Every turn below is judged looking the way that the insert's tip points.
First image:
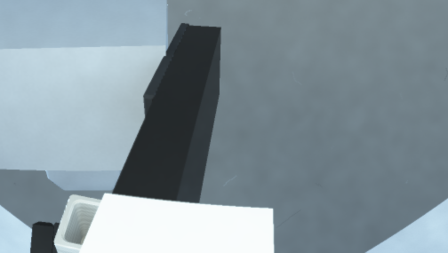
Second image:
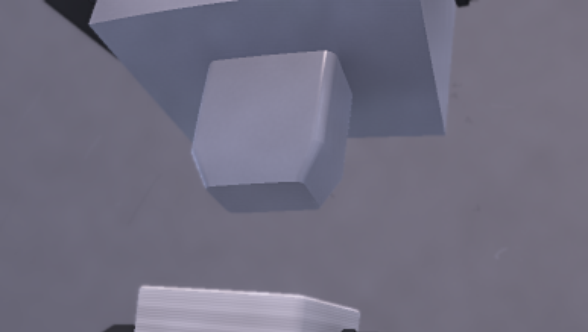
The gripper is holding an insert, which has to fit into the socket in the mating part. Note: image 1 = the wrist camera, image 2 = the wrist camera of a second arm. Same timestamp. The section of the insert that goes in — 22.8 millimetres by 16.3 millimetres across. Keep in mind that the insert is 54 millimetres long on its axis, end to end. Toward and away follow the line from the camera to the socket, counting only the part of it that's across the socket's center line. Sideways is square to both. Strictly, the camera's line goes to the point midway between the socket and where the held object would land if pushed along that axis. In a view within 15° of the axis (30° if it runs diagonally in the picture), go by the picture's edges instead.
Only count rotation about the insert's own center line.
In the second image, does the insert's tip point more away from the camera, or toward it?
Toward
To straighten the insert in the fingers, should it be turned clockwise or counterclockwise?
Clockwise
